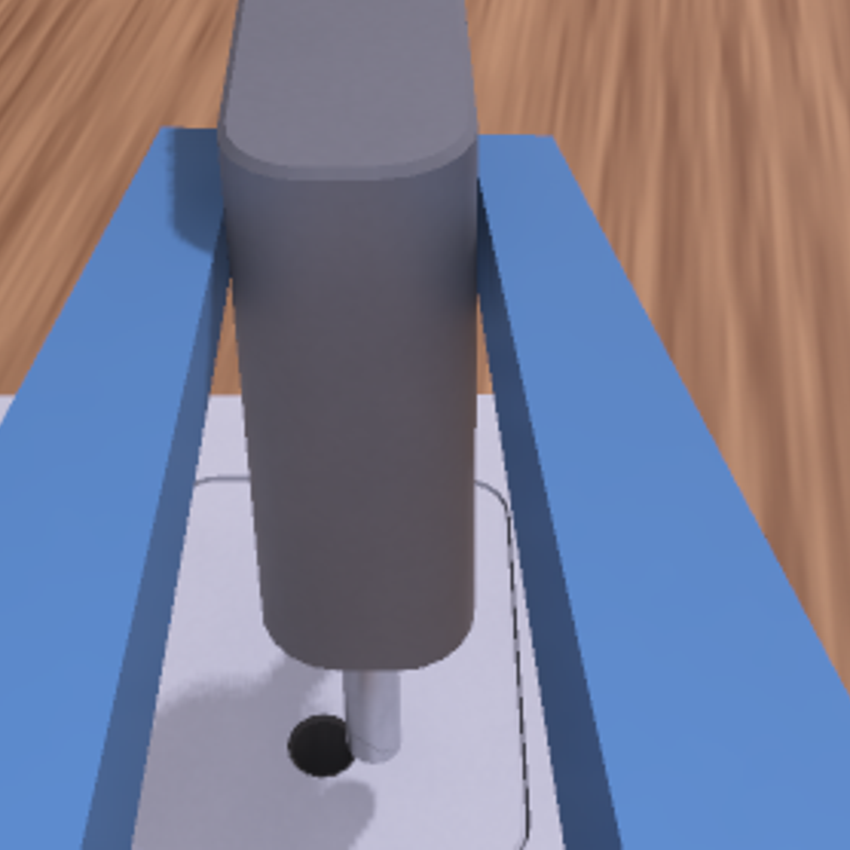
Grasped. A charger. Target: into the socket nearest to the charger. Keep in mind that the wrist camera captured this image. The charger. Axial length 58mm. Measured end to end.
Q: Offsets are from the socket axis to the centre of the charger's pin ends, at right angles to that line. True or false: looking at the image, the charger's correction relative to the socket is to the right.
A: False
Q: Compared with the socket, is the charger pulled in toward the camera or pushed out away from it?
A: Pulled in
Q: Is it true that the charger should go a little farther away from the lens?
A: Yes
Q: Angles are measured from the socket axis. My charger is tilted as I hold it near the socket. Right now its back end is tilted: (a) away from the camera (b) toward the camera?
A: a
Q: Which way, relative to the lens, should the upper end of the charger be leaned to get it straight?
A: Toward the lens
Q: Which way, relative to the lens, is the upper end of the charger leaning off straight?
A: Away from the lens
